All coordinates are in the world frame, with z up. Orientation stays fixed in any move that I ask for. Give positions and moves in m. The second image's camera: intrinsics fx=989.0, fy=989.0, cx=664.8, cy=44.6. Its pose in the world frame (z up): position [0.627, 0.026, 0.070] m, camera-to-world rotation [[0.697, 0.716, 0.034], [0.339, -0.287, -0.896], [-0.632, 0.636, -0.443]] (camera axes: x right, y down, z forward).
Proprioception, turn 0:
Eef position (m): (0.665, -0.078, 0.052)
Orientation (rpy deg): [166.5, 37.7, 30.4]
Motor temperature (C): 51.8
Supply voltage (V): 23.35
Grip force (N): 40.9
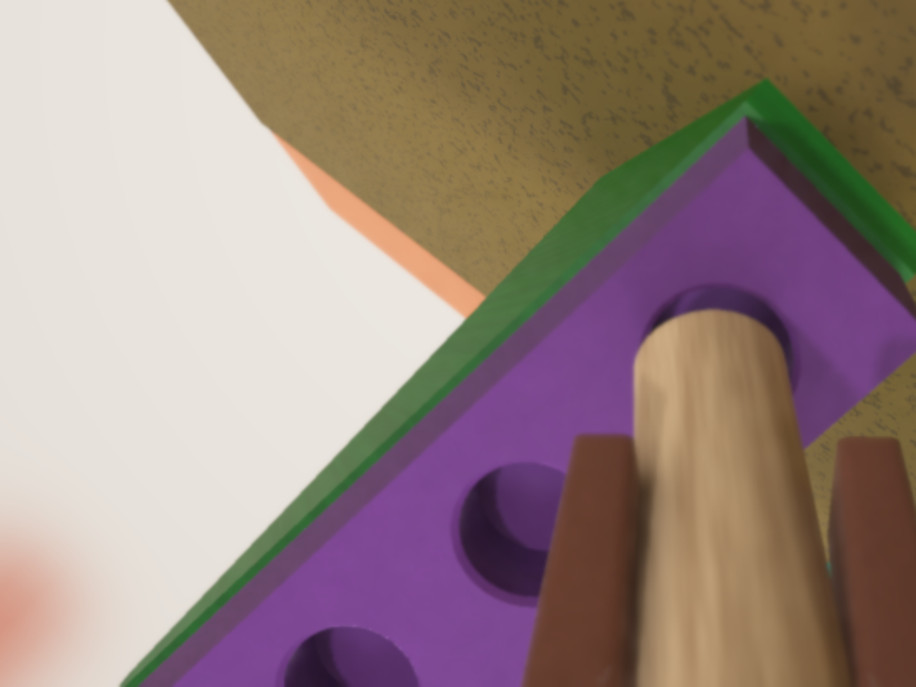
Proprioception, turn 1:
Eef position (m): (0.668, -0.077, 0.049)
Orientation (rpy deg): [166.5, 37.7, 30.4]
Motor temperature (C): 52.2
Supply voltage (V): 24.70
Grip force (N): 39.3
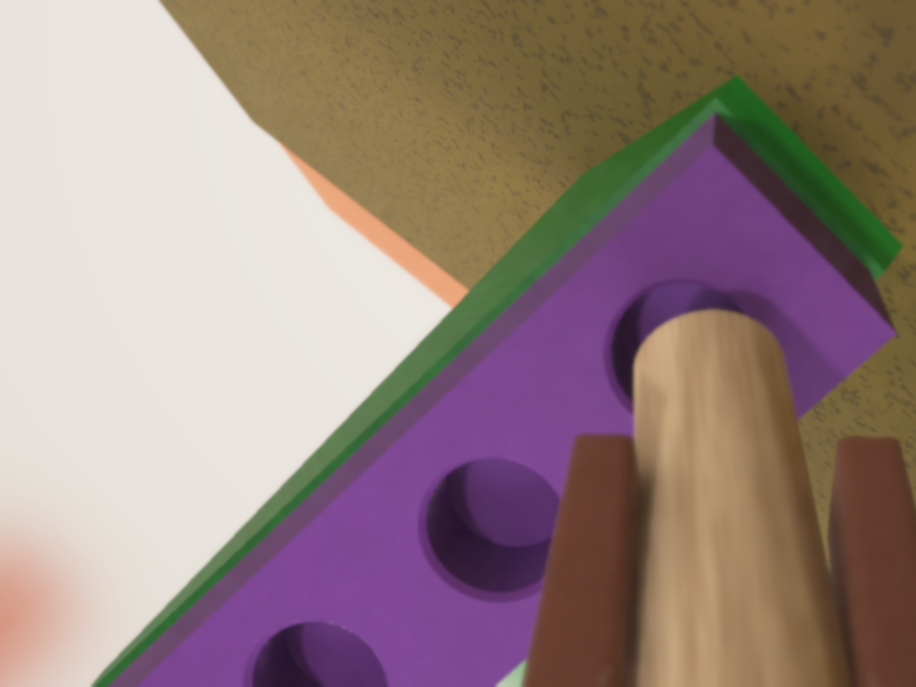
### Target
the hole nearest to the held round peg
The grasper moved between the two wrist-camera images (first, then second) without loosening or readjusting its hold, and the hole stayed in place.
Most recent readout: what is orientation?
[166.5, 37.7, 30.4]
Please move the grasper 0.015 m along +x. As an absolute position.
(0.683, -0.077, 0.049)
